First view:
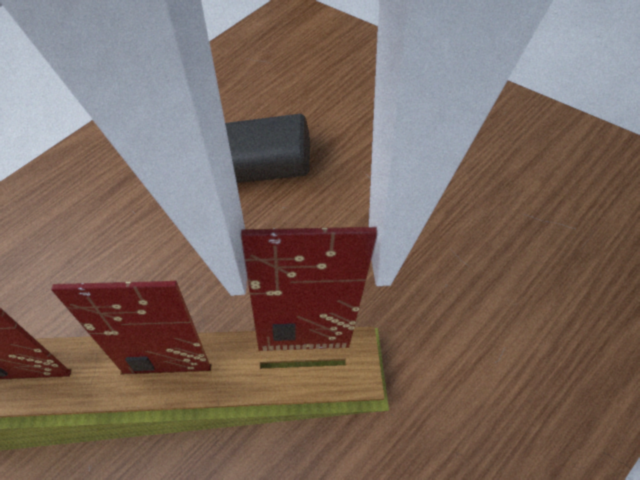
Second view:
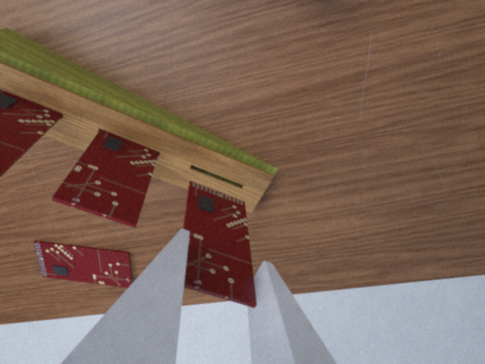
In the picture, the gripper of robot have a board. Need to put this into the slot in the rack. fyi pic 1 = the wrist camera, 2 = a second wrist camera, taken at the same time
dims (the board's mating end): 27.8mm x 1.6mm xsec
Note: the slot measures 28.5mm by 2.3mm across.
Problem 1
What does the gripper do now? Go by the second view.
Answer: It's lined up and straight, so guide it straight in.
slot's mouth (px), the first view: [303, 363]
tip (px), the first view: [304, 347]
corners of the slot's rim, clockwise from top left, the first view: [260, 361], [345, 358], [346, 365], [260, 368]
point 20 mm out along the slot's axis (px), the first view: [304, 339]
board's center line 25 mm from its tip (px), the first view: [305, 310]
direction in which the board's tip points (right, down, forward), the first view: [-0.05, 0.57, 0.82]
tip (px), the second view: [217, 192]
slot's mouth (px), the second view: [217, 177]
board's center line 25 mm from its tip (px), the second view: [217, 225]
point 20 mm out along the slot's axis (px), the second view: [217, 199]
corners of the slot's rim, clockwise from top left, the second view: [191, 165], [244, 185], [242, 189], [189, 168]
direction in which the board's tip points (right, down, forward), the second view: [-0.06, -0.51, 0.86]
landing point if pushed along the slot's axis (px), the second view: [217, 177]
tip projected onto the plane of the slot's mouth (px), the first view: [303, 363]
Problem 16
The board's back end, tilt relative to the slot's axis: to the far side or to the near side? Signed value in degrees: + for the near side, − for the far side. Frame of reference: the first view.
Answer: 0
